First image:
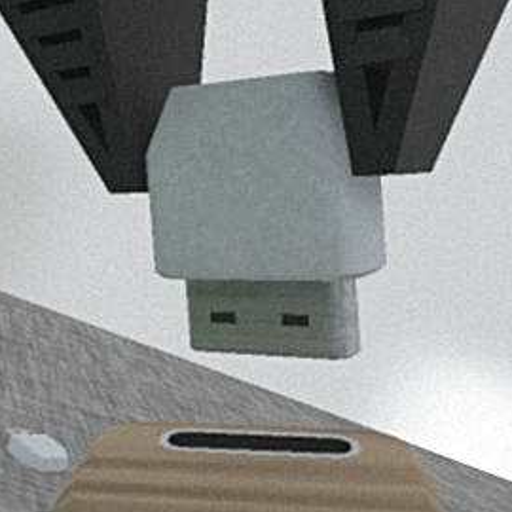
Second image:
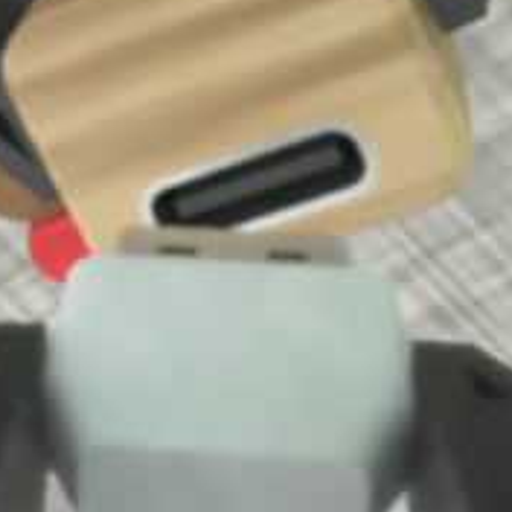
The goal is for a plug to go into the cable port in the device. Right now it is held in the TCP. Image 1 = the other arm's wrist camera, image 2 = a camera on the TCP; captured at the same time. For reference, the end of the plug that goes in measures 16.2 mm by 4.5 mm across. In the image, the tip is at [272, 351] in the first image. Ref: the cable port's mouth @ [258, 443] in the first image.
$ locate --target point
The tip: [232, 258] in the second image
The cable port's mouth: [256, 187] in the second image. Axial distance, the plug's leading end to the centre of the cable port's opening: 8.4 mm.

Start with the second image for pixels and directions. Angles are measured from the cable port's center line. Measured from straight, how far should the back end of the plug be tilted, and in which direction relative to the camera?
2°, away from the camera
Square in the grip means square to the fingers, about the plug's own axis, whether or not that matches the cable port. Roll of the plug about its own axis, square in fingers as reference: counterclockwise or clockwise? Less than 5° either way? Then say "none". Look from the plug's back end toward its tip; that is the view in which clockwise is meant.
none
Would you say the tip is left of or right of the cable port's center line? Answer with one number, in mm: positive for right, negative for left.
-0.8
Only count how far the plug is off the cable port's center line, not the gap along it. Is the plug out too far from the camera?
Yes
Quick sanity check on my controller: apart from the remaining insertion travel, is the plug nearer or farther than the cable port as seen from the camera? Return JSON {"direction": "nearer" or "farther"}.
{"direction": "farther"}
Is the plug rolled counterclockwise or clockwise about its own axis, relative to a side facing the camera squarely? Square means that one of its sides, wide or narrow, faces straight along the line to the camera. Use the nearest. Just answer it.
Counterclockwise
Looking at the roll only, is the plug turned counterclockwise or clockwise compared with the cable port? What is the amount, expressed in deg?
26° clockwise
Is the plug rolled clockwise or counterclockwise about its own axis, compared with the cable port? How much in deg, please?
26° clockwise
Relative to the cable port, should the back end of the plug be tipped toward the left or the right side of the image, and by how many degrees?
Toward the left side, 4 degrees
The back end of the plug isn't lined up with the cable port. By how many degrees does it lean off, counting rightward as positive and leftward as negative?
+4°
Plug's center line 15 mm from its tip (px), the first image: [260, 185]
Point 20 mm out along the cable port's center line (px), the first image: [259, 222]
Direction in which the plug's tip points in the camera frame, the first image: [0.08, 1.00, 0.03]
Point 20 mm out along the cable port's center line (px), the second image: [228, 348]
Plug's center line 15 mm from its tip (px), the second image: [226, 391]
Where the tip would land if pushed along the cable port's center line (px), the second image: [244, 197]
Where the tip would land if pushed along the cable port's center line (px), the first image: [272, 442]
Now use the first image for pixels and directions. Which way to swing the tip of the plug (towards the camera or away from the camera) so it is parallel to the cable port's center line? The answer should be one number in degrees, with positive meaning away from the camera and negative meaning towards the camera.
+1
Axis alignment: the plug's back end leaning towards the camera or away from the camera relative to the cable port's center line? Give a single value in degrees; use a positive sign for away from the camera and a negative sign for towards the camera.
+1
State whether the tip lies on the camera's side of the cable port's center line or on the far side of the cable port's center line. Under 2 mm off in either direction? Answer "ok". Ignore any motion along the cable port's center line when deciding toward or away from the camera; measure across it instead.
ok
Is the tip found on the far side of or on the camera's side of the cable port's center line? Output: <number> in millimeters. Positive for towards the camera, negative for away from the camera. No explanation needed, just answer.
-0.4
